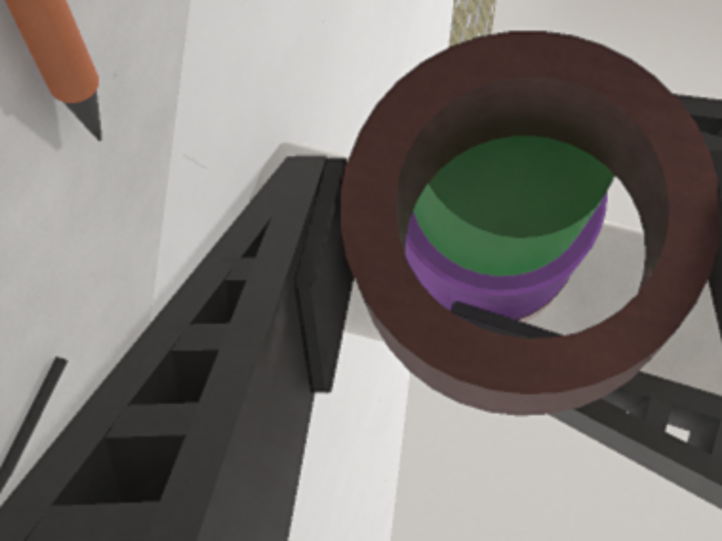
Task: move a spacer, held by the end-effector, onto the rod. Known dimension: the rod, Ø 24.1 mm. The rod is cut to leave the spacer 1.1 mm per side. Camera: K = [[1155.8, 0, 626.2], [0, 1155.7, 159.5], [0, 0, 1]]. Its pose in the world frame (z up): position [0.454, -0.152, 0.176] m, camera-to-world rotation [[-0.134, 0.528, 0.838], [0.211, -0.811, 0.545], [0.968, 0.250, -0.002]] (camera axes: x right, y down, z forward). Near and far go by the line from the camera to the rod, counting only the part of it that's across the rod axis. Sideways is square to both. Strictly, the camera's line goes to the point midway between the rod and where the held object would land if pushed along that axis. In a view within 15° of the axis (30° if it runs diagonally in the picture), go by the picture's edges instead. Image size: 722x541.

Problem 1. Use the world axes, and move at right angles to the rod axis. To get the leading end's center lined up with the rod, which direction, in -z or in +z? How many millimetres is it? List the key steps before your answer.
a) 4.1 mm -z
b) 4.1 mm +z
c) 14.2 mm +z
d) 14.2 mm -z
Move right ≈ -5.7 mm, along [0.15, -0.09, 0.99]
Move away from the camera ≈ 12.8 mm, along [-0.21, 0.97, 0.12]
z: -5.7 × 0.99 + 12.8 × 0.12 = -4.1 mm
So: a
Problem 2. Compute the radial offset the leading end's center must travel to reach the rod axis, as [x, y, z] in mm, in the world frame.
[-3.5, 13.0, -4.0]
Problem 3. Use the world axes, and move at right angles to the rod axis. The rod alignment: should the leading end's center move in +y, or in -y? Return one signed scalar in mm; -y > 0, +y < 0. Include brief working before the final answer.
Move right ≈ -5.7 mm, along [0.15, -0.09, 0.99]
Move away from the camera ≈ 12.8 mm, along [-0.21, 0.97, 0.12]
y: -5.7 × -0.09 + 12.8 × 0.97 = 12.9 mm
So: -12.9
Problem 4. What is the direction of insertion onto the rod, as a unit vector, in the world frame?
[0.97, 0.22, -0.12]
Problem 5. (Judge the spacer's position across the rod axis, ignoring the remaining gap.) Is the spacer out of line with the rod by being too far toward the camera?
Yes
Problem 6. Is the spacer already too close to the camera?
Yes
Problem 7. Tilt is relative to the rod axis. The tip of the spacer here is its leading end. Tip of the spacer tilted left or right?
Right
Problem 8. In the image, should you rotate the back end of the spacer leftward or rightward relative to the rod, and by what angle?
Rightward, 5°
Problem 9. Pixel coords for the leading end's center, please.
[526, 248]
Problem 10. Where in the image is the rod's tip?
[520, 137]
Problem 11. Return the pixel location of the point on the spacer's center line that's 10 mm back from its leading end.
[531, 223]
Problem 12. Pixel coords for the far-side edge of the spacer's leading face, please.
[586, 106]
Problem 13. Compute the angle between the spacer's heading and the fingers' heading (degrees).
50
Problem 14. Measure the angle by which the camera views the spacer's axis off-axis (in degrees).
15
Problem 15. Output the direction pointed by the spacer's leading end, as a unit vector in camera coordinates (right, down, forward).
[-0.12, 0.32, 0.94]
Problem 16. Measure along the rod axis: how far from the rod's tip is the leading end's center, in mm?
3.6 mm
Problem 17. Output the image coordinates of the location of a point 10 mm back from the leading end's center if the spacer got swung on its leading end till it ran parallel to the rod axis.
[538, 225]
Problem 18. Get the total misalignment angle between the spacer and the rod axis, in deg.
5
